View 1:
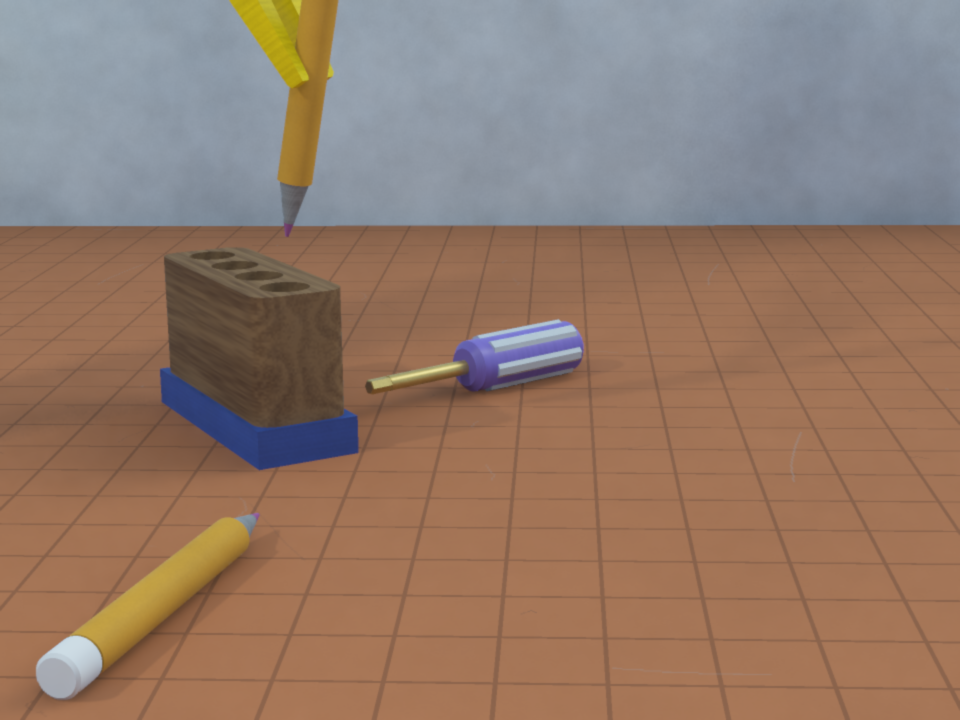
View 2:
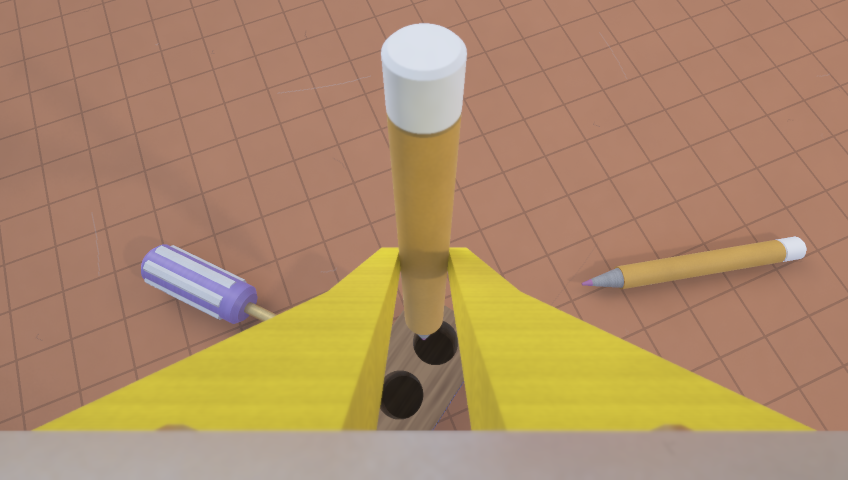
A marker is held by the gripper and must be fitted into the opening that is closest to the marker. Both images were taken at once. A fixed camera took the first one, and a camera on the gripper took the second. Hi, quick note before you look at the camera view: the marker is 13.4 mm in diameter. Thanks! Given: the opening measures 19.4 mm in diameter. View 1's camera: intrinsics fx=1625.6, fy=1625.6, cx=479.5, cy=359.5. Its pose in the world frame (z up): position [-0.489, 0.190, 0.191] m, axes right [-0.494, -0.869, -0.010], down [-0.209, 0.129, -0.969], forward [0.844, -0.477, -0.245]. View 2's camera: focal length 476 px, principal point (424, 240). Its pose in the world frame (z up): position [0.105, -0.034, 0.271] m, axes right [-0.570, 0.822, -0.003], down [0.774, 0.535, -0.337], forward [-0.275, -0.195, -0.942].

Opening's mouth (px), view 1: (284, 286)
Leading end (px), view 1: (286, 236)
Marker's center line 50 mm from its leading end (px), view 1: (304, 108)
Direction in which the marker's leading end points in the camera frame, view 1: [-0.17, 0.93, 0.33]
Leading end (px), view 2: (423, 338)
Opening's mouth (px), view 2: (435, 341)
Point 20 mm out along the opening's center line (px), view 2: (436, 334)
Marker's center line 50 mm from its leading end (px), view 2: (423, 280)
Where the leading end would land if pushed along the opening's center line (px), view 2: (424, 344)
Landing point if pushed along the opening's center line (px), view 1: (288, 284)

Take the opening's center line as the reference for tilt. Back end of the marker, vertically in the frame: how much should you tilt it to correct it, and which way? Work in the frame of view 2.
12°, down

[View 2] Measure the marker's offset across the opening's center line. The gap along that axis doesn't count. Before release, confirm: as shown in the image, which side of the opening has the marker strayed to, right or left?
Left

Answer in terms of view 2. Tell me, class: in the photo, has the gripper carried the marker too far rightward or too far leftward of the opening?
It has carried it too far leftward.

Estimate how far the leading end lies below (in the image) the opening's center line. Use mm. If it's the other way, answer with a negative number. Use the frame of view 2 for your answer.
+1.2
